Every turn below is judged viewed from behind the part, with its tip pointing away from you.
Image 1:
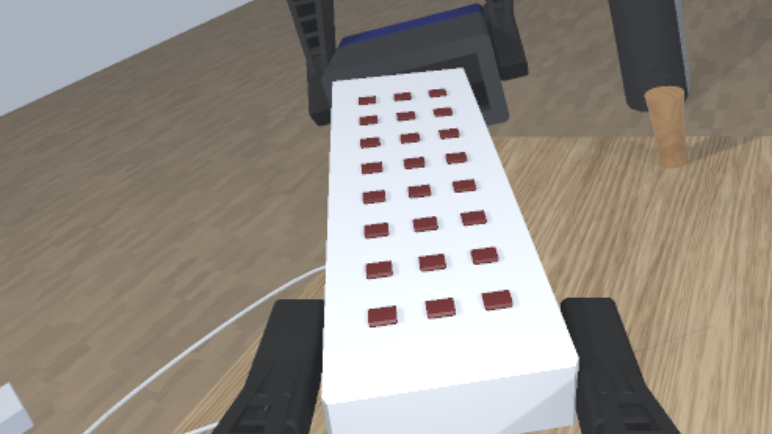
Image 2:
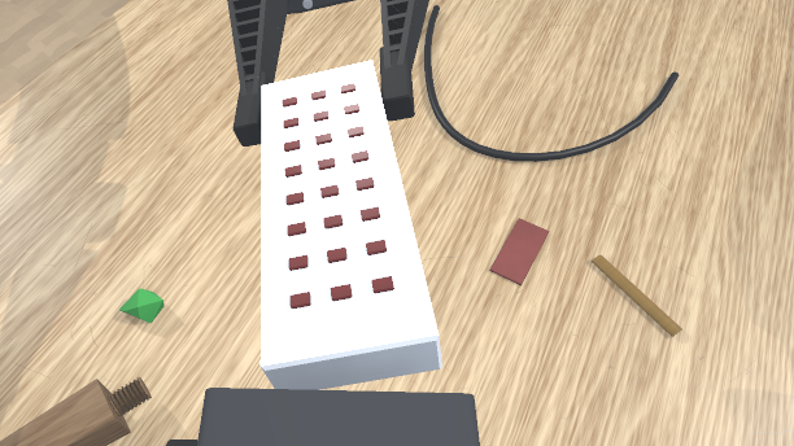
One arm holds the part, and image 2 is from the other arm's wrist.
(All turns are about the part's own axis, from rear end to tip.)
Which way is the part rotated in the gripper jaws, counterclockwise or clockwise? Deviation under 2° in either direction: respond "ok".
counterclockwise
